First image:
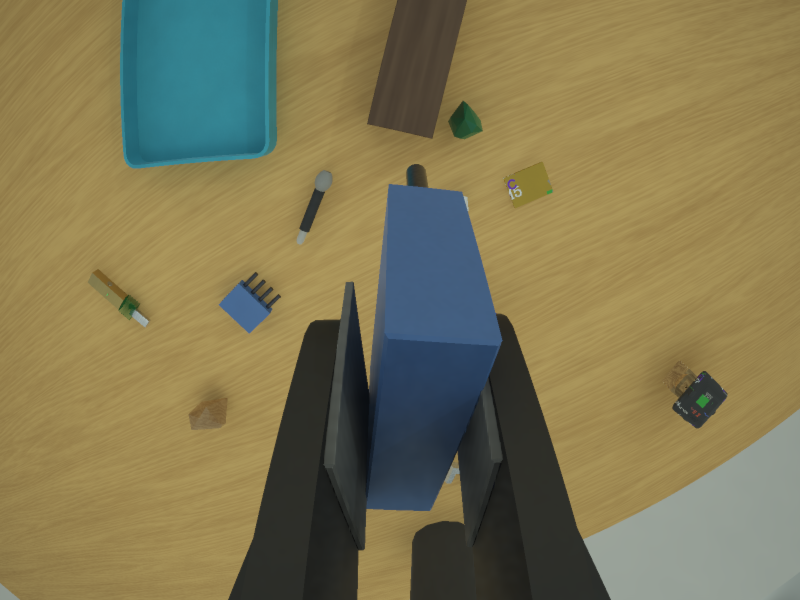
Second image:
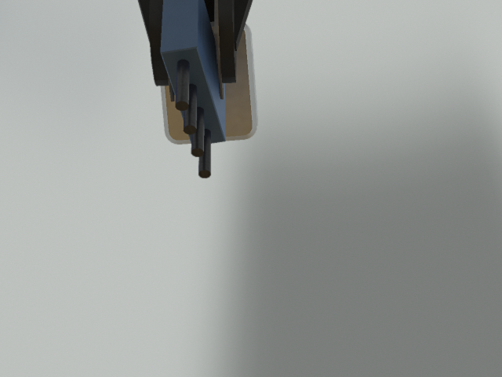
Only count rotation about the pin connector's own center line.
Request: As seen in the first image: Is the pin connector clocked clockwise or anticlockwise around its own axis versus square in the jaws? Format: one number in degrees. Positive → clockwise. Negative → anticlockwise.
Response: 9
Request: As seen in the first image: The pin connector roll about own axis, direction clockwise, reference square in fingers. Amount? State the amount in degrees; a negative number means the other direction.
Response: 9
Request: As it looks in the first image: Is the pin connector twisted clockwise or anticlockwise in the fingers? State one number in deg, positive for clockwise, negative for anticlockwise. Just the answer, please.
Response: 9
